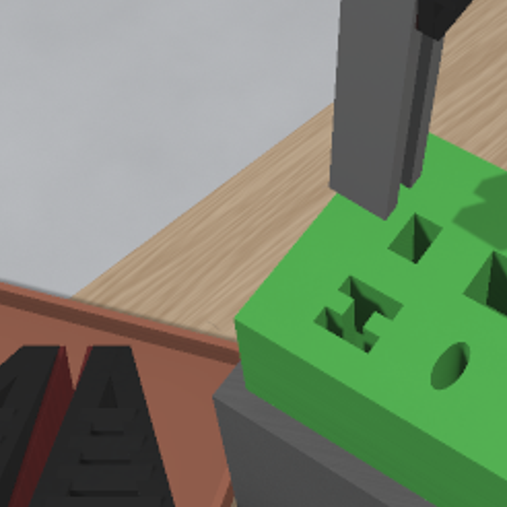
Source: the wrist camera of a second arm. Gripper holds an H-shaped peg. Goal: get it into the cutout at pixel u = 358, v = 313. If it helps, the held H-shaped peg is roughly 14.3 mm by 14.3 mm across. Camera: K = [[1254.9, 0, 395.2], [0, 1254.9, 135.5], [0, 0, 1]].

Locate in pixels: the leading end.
(375, 181)
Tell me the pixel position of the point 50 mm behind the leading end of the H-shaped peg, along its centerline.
(393, 28)
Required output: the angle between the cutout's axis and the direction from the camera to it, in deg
30 degrees
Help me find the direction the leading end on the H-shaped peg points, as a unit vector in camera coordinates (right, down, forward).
[-0.08, 0.58, 0.81]
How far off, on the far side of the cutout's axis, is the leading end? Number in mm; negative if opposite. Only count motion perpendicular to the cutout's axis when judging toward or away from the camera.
16
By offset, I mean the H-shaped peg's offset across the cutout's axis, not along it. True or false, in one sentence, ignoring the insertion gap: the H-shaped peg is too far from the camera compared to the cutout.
True, it is too far from the camera.
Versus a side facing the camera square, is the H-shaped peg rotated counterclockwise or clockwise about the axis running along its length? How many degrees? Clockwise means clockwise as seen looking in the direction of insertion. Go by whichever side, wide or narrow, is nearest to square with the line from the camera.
clockwise, 28 degrees
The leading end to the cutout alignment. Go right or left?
left
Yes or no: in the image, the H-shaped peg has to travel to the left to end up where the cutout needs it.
Yes
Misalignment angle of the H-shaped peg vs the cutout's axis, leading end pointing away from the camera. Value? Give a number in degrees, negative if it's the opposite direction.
3
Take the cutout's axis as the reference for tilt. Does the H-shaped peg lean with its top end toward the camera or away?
toward
